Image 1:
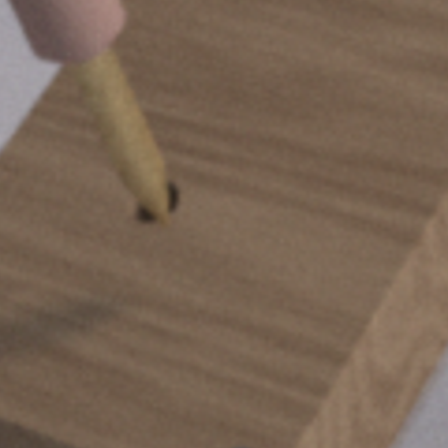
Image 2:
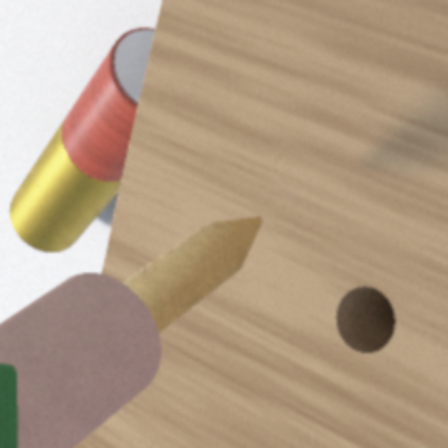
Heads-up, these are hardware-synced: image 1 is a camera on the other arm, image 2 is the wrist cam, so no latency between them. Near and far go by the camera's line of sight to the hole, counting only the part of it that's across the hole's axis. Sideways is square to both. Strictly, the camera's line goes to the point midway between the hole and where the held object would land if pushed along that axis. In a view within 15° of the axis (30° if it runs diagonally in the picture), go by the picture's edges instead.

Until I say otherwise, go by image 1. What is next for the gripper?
Swing the gripped tool's rear end 15.5° closer to the camera, pivoting on its tip. Move the gripped tool 13 mm farther from the camera. Then guide it straight in.
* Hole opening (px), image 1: [153, 200]
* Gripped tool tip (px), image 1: [166, 226]
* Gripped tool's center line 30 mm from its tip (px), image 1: [79, 33]
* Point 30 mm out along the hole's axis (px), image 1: [83, 53]
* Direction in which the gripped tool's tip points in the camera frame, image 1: [0.34, 0.77, 0.54]
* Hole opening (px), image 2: [365, 320]
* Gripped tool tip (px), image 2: [259, 220]
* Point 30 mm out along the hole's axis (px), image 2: [194, 369]
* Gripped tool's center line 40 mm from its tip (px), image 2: [39, 383]
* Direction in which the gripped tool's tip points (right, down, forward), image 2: [0.57, -0.48, 0.66]
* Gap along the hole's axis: 9 mm
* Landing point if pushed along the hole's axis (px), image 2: [309, 211]
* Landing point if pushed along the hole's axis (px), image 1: [187, 269]

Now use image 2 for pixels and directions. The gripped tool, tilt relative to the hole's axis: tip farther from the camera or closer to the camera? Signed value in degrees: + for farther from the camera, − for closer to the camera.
4.1
